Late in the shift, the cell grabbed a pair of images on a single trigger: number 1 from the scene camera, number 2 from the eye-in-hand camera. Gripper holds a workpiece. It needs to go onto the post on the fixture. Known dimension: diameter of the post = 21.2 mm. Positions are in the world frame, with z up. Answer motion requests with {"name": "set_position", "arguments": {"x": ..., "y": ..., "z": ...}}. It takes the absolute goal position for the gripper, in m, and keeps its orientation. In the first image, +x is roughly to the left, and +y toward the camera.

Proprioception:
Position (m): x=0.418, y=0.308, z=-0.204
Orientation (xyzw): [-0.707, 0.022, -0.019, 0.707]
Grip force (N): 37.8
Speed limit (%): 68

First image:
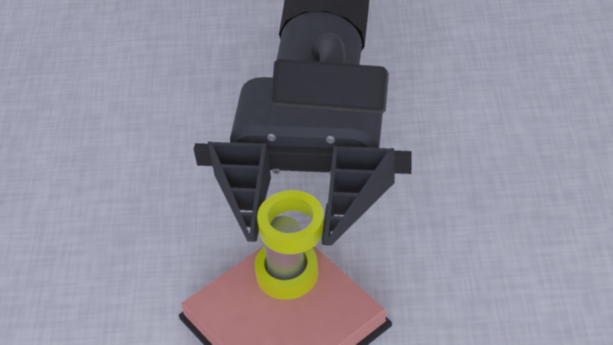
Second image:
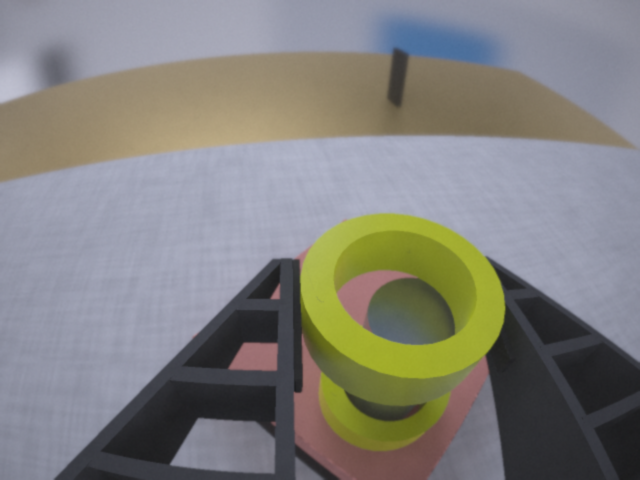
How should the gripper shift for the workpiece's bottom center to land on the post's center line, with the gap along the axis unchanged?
{"name": "set_position", "arguments": {"x": 0.424, "y": 0.308, "z": -0.204}}
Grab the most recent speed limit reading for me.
68%
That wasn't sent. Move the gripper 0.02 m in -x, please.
{"name": "set_position", "arguments": {"x": 0.398, "y": 0.308, "z": -0.204}}
